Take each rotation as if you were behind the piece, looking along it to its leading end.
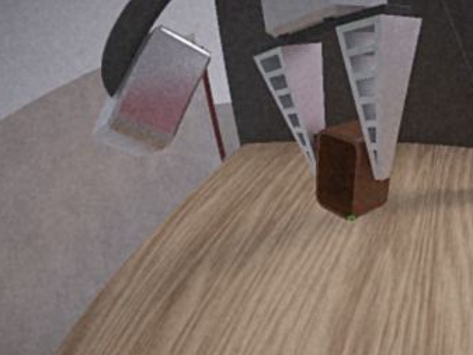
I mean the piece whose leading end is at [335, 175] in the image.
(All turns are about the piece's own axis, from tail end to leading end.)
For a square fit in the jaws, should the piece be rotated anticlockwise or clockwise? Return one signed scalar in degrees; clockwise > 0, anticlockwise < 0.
17

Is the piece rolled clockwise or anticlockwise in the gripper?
anticlockwise

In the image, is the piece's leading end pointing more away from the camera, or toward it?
toward
